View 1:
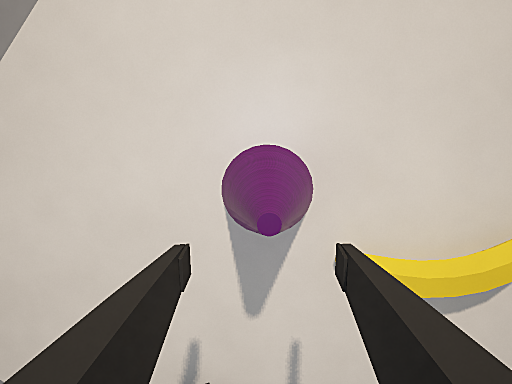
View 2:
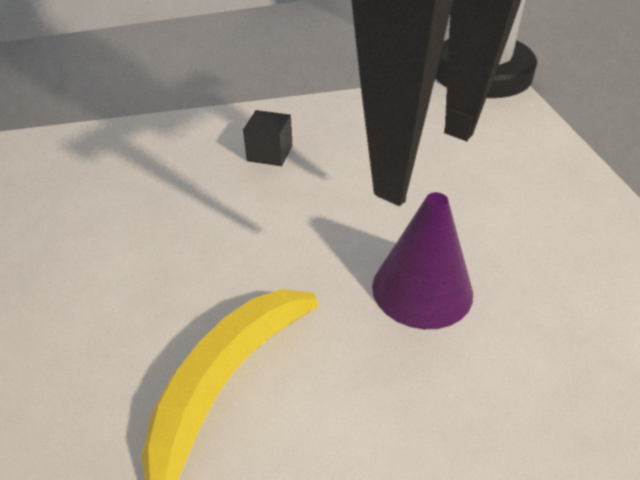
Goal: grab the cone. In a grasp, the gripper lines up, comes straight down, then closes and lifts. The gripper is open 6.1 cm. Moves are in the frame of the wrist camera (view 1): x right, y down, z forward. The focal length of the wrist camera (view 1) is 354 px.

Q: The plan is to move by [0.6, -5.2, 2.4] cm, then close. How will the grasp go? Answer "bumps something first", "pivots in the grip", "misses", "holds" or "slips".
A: misses

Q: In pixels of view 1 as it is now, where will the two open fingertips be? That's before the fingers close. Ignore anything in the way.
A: [211, 143] and [336, 142]

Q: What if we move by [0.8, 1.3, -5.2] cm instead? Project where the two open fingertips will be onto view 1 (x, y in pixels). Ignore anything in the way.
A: [185, 342] and [406, 342]

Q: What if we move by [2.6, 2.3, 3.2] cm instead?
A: [253, 291] and [372, 291]

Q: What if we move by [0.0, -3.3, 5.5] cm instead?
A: [208, 183] and [314, 183]

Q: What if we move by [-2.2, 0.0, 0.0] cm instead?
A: [138, 259] and [282, 258]

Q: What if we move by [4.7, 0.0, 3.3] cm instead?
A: [293, 246] and [412, 246]

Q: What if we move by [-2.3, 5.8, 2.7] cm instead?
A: [154, 364] and [277, 364]
